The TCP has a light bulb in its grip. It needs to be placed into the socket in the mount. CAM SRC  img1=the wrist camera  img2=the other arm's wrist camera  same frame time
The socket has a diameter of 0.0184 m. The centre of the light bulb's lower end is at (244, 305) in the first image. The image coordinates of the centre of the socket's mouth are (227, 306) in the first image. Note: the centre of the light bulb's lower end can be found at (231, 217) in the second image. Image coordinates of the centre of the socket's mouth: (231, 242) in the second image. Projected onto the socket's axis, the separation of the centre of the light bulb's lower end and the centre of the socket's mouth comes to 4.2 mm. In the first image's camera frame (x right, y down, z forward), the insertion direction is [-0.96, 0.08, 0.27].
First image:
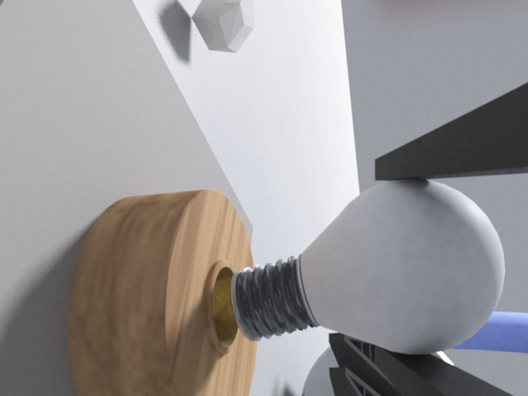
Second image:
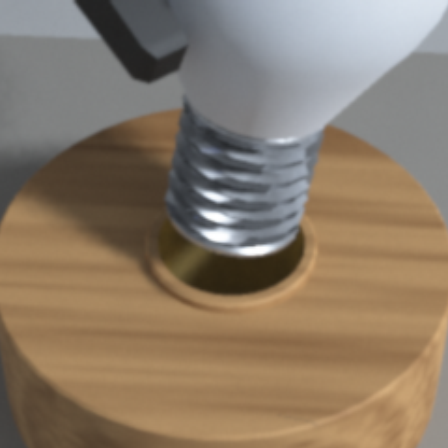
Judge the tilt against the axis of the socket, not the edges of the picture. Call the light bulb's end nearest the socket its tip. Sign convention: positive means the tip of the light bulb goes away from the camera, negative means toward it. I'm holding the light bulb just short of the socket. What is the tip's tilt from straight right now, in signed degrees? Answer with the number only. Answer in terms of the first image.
3.0

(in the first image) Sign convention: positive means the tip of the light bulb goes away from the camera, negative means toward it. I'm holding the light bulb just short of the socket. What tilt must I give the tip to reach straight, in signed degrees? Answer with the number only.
-3.0

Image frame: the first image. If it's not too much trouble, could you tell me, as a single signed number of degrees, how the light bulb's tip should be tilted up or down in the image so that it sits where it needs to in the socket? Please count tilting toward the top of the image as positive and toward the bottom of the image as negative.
+11.4°

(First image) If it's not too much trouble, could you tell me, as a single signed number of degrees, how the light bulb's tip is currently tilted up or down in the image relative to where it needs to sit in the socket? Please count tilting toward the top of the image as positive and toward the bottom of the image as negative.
-11.4°

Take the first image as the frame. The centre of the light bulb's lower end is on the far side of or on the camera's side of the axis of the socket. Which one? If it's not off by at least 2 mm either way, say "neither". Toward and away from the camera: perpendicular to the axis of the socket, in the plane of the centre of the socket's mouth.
neither
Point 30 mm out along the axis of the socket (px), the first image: (357, 302)
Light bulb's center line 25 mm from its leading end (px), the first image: (348, 279)
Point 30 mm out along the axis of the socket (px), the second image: (234, 40)
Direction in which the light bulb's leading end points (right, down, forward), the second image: [-0.16, 0.67, 0.72]
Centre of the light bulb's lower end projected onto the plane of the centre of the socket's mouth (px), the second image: (231, 242)
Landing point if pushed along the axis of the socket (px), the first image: (227, 306)
